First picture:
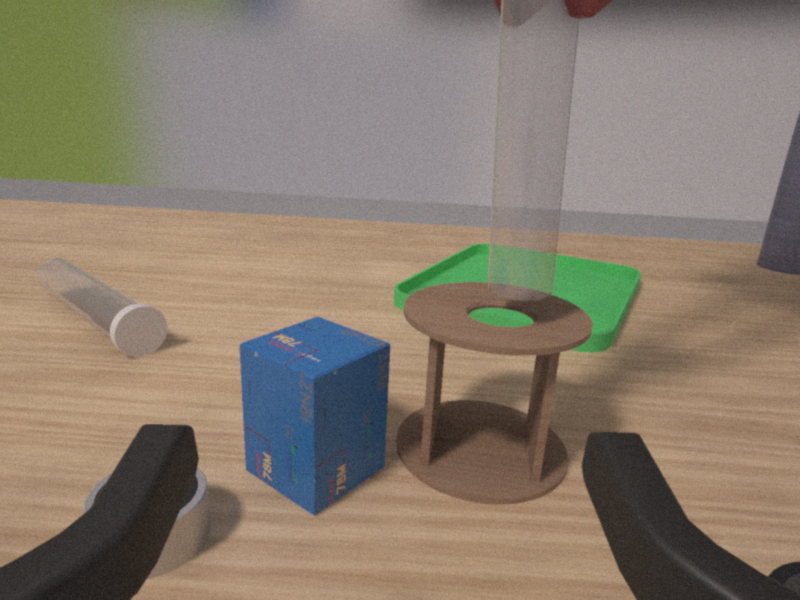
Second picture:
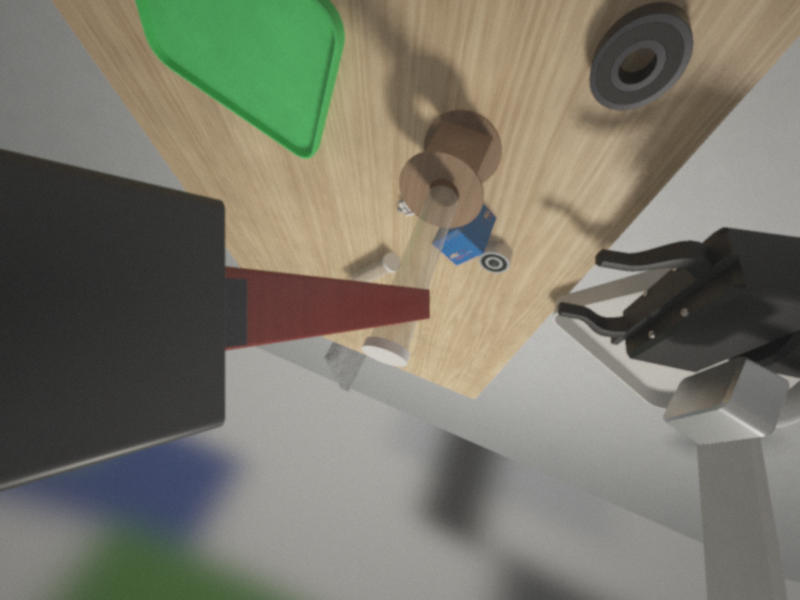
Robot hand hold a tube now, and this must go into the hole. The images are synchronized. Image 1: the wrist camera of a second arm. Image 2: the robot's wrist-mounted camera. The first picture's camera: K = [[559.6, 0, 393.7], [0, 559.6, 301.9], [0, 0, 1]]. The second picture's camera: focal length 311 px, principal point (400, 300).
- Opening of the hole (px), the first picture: (501, 313)
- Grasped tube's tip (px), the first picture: (519, 290)
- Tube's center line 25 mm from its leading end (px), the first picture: (524, 221)
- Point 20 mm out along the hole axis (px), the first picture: (507, 260)
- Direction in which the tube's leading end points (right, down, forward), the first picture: [0.02, 0.91, 0.40]
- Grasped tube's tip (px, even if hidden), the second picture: (442, 197)
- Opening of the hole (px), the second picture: (443, 193)
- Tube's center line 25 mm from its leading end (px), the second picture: (433, 221)
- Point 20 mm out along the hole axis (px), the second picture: (434, 210)
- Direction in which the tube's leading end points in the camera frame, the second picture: [0.32, -0.84, 0.44]
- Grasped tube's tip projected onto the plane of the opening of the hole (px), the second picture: (447, 188)
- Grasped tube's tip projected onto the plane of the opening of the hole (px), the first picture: (516, 316)

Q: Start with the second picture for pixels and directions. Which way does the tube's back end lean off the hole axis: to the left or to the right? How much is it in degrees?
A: Right, 5.1°

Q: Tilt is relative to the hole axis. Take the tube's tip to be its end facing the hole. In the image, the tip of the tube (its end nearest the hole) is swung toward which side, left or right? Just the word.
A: left

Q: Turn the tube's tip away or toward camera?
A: away

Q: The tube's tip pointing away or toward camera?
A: toward

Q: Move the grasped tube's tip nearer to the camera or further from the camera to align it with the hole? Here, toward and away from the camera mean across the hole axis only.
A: Further

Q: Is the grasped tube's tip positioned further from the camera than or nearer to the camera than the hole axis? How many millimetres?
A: Nearer, 6 mm
